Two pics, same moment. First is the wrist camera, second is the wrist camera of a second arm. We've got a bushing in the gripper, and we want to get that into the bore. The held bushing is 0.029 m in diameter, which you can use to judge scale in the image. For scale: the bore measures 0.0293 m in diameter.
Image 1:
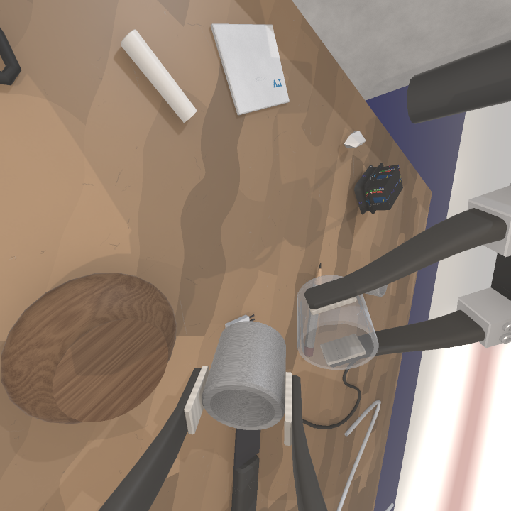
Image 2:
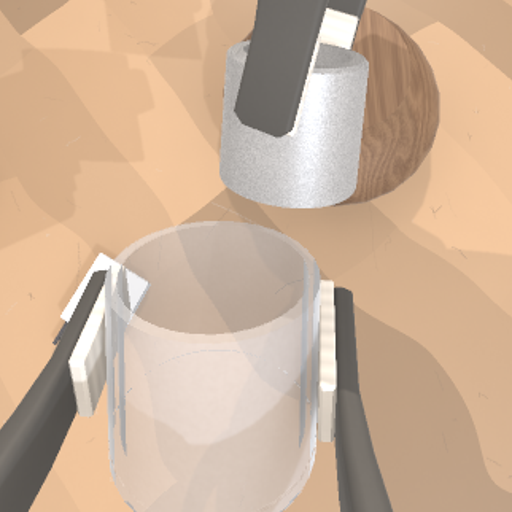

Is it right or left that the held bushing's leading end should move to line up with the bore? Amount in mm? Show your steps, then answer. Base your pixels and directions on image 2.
Leading end at (287, 175), bore at (213, 270)
Gap along the axis ≈ 2.1 mm
Pushed straight in, it lands at (287, 184)
Its miss has a component of 70.6 px right
Scale that way ≈ 5.44 px/mm
Offset = 70.6 / 5.44 = 13.0 mm
Final answer: 13.0 mm left

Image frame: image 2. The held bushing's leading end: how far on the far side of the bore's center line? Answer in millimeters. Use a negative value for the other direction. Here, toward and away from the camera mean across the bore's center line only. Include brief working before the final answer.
Image 2: leading end at (287, 175), bore at (213, 270)
Image 1: leading end at (252, 345), bore at (336, 347)
Let g be the gap along the axis, d the offset away from image 2's camera, and s the offset to the right in image 2
s ≈ 13.0 mm
In image 2 it looks 18.2 mm out along the axis: 0.86 g + 0.51 d - 0.04 s = 18.2
In image 1 it looks -34.8 mm across the axis (right is positive): -0.99 d - 0.16 s = -34.8
Solving: g = 2.2 mm, d = 33.1 mm
Final answer: 33.1

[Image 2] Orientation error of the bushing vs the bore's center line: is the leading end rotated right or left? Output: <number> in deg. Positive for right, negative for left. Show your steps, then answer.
Leading end at (287, 175)
10 mm back along its center line: (291, 130)
If it were straight, that would be at (288, 129)
The difference has a component of 2.8 px right
At about 4.76 px/mm, that's 2.8 / 4.76 = 0.6 mm
Its tail end leans asin(0.6 / 10) = 3° that way, so its leading end points left
Final answer: -3

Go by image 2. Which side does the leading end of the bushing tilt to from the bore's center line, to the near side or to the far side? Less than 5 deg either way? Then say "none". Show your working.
If it were straight, the bushing would be seen about 68° from end-on
It's seen about 66° from end-on
Its tail end leans 68 - 66 = 2° to the near side, so its leading end points to the far side
Final answer: none
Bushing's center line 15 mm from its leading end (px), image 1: (247, 377)
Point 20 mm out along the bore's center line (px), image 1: (344, 395)
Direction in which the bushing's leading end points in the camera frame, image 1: [0.12, -0.50, 0.86]
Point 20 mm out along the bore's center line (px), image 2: (213, 146)
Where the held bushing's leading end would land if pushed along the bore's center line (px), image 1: (253, 341)

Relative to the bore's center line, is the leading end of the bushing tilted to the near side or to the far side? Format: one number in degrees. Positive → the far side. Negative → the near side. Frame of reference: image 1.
4

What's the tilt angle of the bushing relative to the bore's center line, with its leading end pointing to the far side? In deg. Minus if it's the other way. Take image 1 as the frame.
4
